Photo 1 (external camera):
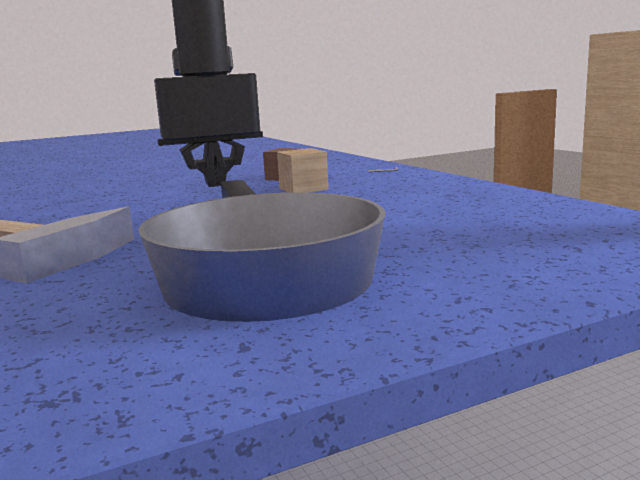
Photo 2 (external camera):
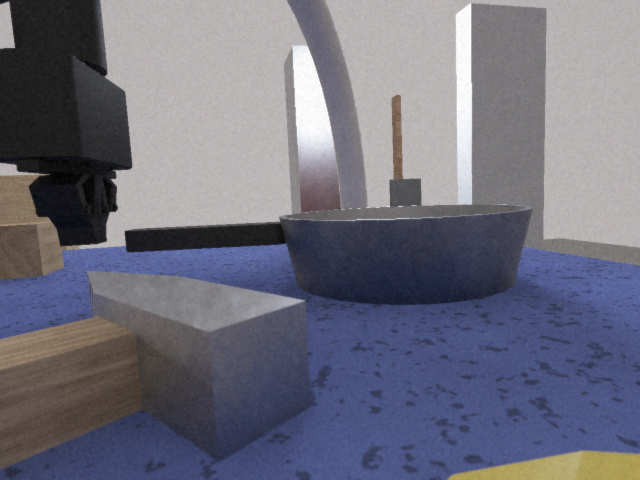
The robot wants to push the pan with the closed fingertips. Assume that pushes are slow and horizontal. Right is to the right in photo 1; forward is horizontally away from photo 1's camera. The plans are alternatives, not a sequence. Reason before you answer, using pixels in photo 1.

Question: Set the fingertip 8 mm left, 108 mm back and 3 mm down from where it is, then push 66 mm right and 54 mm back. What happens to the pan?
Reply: Center of mass: (265, 257)
Path: (184, 211) to (257, 223)
Looking along the push, its line passes 18 mm left of the center of mass.
Pushing on the left turns it clockwise.
Answer: It slides, and turns clockwise by about 15° (seen from above).

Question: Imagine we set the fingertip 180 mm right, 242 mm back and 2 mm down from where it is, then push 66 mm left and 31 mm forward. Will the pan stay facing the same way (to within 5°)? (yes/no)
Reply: Center of mass: (265, 257)
Path: (443, 243) to (335, 235)
Looking along the push, its line passes 4 mm right of the center of mass.
That leaves almost no lever to turn it.
Answer: yes

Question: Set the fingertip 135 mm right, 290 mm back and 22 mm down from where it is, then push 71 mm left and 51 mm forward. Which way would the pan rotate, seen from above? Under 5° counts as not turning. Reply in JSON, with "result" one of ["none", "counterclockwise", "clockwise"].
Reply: Center of mass: (265, 257)
Path: (378, 305) to (258, 281)
Looking along the push, its line passes 39 mm left of the center of mass.
Pushing on the left turns it clockwise.
Answer: {"result": "clockwise"}

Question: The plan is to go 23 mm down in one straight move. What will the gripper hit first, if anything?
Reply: Path of the gripper's tip: (215, 184) to (217, 207)
Height above the table: 36 mm to 12 mm
Nothing is in the way.
Answer: Nothing
